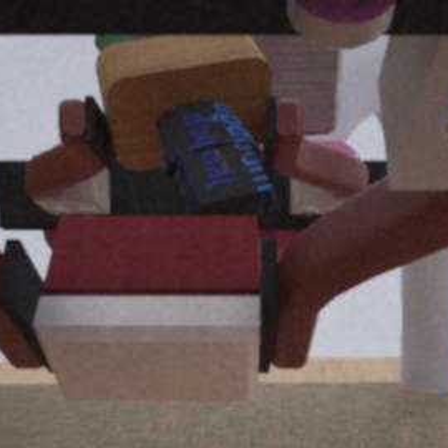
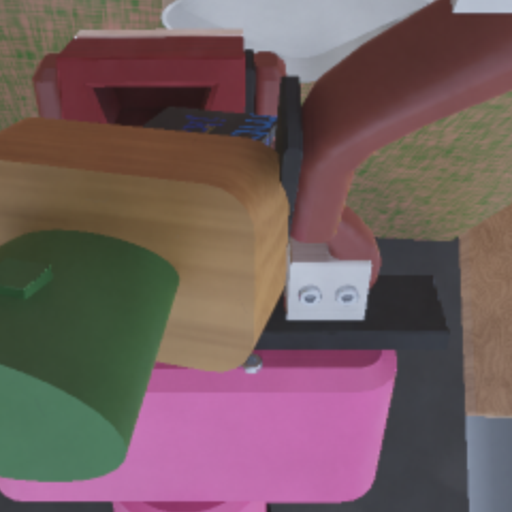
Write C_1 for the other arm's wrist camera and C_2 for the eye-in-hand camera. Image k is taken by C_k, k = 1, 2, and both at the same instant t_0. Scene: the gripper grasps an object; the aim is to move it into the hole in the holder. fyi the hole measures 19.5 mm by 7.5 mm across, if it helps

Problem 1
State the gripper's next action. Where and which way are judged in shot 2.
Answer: Tilt the object's back end 17° right and 3° closer to the camera, pivoting on its tip. Move the object 11.5 mm left and 3.1 mm farther from the camera. Then push it straight in.
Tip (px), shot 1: [237, 210]
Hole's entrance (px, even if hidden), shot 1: [164, 257]
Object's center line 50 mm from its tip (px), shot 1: [171, 71]
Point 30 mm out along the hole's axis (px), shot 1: [175, 149]
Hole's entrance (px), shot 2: [152, 110]
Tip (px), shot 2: [225, 130]
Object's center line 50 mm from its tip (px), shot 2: [62, 293]
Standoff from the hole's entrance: 13.0 mm
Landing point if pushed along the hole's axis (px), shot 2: [225, 105]
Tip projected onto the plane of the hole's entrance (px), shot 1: [237, 260]

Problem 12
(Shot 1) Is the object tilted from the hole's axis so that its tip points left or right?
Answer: Right

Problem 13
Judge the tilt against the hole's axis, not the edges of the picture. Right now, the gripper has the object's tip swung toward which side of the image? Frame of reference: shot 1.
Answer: Right
